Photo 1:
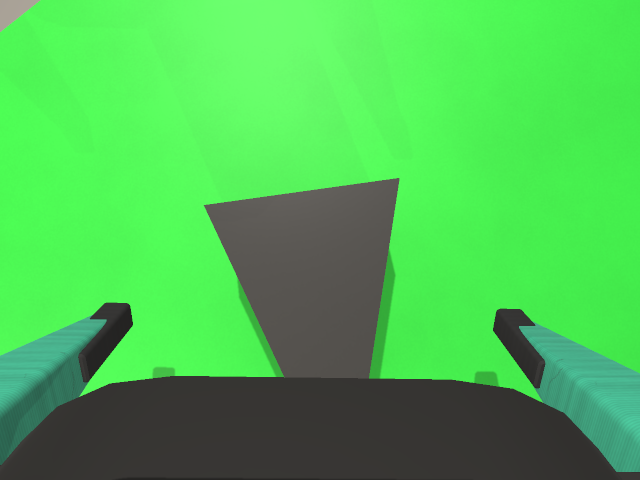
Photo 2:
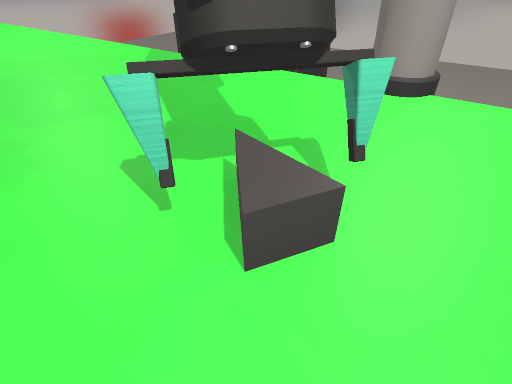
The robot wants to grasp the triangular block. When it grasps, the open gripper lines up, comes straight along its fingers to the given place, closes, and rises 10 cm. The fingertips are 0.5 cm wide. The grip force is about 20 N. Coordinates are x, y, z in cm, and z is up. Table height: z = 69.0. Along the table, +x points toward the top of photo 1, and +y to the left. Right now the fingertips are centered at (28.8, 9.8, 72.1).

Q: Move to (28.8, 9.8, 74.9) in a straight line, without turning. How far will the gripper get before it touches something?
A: All the way
